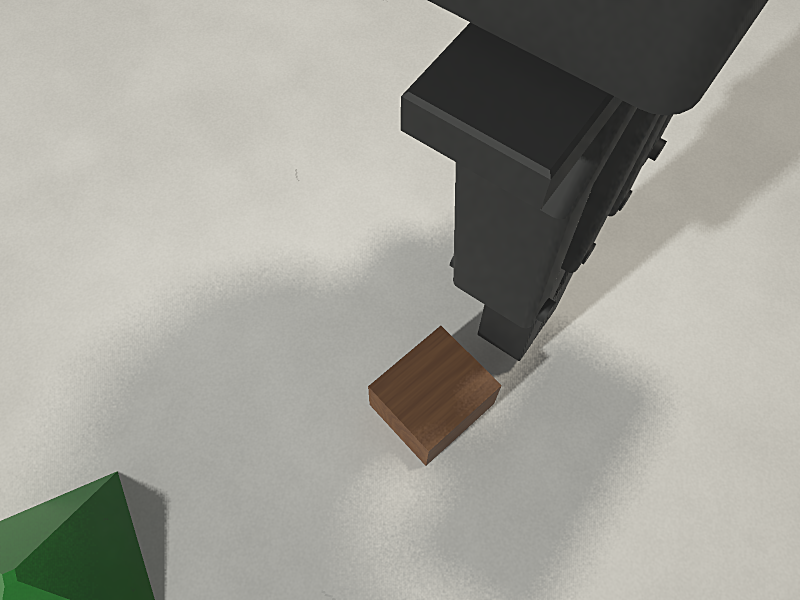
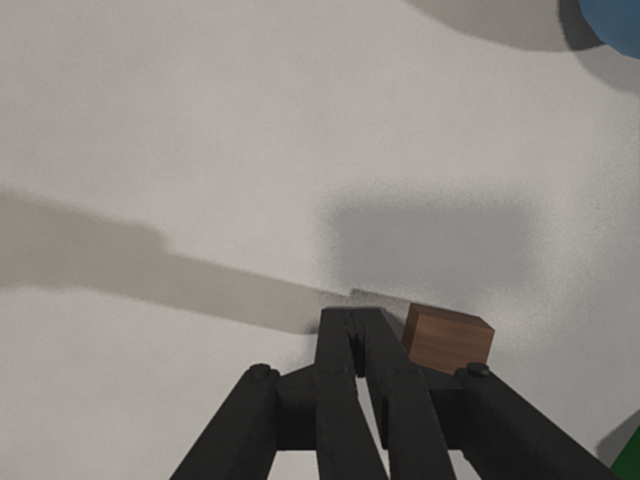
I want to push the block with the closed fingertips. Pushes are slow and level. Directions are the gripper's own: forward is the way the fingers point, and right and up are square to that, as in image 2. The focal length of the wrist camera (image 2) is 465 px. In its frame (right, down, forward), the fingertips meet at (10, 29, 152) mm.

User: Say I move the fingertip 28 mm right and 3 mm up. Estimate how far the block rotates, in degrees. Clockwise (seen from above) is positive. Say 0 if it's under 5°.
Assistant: 23
